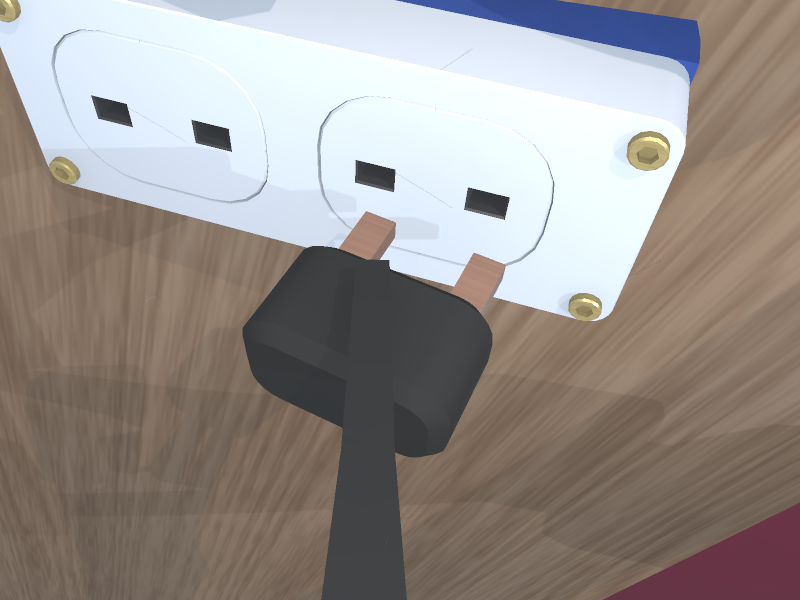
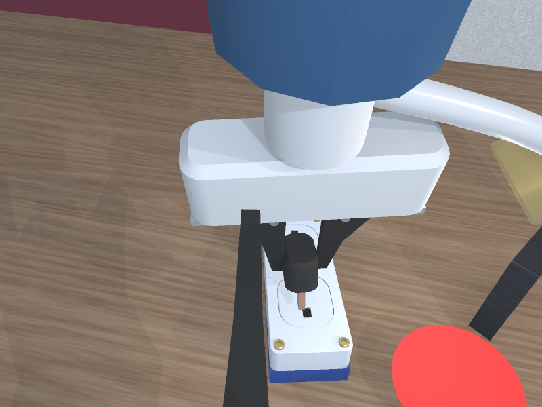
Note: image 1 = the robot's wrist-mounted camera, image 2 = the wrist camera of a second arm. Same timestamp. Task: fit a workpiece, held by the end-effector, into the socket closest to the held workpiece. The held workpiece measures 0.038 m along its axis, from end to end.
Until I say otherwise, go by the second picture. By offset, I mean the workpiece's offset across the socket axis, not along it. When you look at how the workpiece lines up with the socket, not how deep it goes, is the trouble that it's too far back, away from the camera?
No
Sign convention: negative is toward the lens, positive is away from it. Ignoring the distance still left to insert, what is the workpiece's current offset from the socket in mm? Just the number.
-4
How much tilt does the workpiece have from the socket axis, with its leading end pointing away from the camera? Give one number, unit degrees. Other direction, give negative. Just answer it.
-8
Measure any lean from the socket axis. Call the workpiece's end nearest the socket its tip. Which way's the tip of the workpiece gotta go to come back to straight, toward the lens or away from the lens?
Away
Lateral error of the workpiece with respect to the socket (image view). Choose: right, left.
Left
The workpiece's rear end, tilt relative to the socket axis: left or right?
Left
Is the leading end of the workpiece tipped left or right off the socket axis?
Right
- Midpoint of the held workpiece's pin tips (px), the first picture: [434, 243]
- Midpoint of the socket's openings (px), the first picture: [430, 189]
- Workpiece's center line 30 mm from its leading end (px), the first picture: [359, 363]
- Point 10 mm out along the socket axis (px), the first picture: [415, 224]
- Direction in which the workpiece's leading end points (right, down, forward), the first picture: [0.44, -0.70, 0.57]
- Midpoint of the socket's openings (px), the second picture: [304, 299]
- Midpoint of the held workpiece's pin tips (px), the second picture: [299, 295]
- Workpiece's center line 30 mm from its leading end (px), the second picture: [299, 257]
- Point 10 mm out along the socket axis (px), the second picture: [305, 289]
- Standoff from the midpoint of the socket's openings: 9 mm
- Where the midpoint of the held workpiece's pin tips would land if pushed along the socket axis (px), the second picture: [298, 304]
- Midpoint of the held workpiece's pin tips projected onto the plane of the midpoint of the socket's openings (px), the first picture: [446, 212]
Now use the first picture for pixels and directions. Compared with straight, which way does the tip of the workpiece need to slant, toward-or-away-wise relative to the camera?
Away from the camera
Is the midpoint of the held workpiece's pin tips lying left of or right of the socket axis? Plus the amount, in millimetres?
Right, 4 mm
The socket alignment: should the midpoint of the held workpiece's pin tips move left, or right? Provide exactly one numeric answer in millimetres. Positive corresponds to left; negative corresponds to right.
+4
